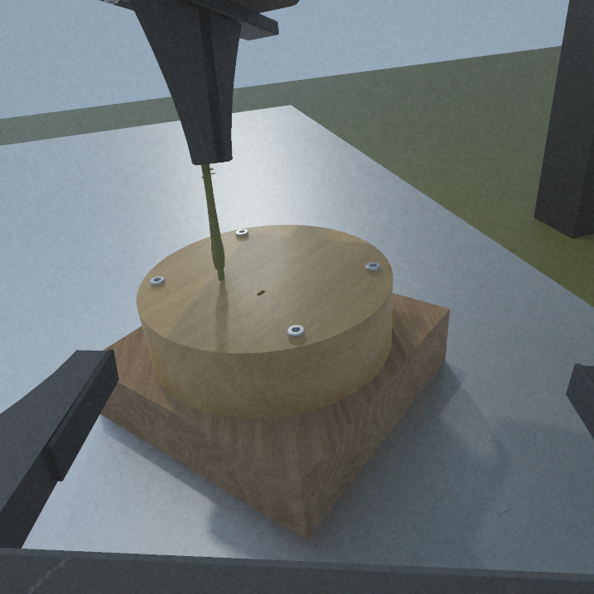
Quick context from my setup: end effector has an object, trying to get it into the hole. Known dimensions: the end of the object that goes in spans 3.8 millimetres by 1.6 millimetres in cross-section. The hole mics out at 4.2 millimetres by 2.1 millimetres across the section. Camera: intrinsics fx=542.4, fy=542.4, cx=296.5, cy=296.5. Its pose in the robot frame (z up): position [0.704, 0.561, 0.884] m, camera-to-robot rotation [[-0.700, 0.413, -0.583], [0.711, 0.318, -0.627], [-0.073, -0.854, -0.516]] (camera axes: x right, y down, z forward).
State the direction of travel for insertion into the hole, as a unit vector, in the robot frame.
[0.00, 0.00, -1.00]

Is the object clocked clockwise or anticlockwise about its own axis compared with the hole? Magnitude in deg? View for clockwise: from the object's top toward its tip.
Can't tell exactly from this view: probably between 22° clockwise and 27° anticlockwise. I'd look again from closer, or from another side.

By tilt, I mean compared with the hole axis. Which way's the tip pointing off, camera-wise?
Toward the camera.

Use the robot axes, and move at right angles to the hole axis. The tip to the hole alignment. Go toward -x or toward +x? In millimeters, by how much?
-x, 3 mm

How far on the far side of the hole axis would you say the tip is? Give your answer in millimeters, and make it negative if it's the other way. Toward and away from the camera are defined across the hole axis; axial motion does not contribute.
+14

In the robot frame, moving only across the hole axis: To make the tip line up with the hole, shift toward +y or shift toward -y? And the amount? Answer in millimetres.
+y, 20 mm

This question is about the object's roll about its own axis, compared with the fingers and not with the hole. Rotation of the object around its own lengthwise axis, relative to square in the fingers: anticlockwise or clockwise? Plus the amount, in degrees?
Hard to tell from this view: probably between 43° clockwise and 6° anticlockwise. I'd look again from closer, or from another side.

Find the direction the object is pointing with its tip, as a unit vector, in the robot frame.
[0.17, 0.21, -0.96]

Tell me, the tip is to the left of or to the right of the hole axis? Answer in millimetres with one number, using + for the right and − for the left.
-15

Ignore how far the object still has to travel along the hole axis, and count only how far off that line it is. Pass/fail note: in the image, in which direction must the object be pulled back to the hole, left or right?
Right

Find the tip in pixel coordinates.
(221, 279)

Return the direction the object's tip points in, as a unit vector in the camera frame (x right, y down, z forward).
[0.10, 0.96, 0.26]

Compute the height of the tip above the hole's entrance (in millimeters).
1 mm

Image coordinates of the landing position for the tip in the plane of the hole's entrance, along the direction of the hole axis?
(222, 280)

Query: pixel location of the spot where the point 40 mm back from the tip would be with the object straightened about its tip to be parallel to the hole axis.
(206, 187)

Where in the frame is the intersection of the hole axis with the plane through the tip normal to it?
(260, 291)
